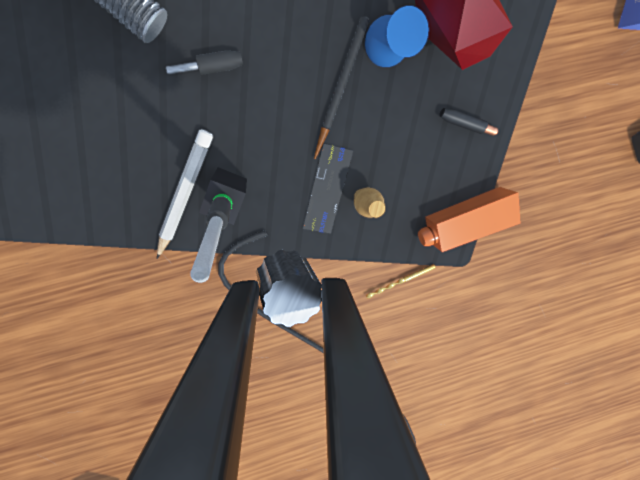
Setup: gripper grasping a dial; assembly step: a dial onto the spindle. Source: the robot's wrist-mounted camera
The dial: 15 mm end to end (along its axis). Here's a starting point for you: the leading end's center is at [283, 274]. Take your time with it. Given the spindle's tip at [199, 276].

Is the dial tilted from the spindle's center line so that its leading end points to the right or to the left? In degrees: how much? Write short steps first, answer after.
Leading end at [283, 274]
10 mm back along its center line: [290, 291]
If it were straight, that would be at [286, 289]
The difference has a component of 4.6 px to the right
At about 3.32 px/mm, that's 4.6 / 3.32 = 1.4 mm
Its back end leans asin(1.4 / 10) = 8° that way, so its leading end points to the left
=> Left, 8 degrees
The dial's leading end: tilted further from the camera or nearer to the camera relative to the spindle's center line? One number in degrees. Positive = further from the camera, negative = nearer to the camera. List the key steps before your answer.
Leading end at [283, 274]
10 mm back along its center line: [290, 291]
If it were straight, that would be at [286, 289]
The difference has a component of 1.7 px further from the camera
At about 2.94 px/mm, that's 1.7 / 2.94 = 0.6 mm
Its back end leans asin(0.6 / 10) = 3° that way, so its leading end points nearer to the camera
=> -3
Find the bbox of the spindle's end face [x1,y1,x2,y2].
[193, 271, 204, 280]
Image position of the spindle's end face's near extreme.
[199, 271]
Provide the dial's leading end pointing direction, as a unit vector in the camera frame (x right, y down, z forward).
[-0.31, -0.43, 0.85]
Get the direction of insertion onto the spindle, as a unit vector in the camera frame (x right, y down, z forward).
[-0.18, -0.37, 0.91]
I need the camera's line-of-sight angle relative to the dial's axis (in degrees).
34 degrees
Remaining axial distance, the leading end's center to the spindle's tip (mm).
1.7 mm
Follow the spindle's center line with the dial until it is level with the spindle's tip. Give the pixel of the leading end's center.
[282, 272]
